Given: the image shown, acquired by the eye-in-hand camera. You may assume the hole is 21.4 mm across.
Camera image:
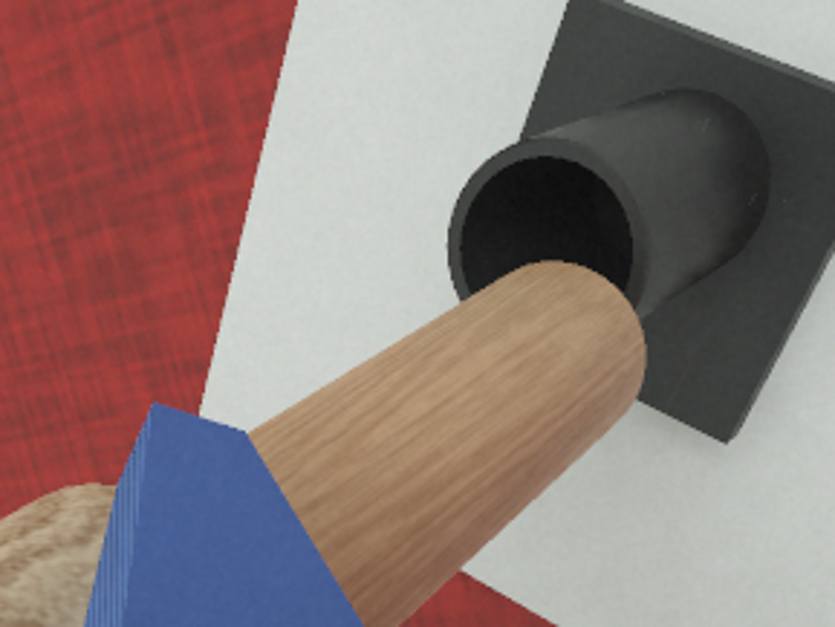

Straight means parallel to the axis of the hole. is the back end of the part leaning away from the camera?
no

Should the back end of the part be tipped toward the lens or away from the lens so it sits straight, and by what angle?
Away from the lens, 2°

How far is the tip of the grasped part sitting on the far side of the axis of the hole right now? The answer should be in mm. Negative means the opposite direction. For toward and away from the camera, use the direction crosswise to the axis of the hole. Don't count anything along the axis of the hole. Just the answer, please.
-0.2

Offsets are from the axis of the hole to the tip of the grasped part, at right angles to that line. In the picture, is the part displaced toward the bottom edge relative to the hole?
Yes

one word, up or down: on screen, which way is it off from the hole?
down

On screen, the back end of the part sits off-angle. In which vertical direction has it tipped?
Down

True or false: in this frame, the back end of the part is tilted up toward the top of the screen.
False

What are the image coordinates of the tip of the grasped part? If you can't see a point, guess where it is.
(557,352)

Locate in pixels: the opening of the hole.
(543,253)

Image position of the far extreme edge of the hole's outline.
(471,295)

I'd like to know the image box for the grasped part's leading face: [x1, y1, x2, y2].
[481, 269, 638, 430]

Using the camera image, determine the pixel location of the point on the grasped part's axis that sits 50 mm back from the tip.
(346,512)

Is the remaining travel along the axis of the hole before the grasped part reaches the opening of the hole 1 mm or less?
no

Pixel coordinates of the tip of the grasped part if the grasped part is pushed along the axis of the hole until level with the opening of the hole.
(586,334)
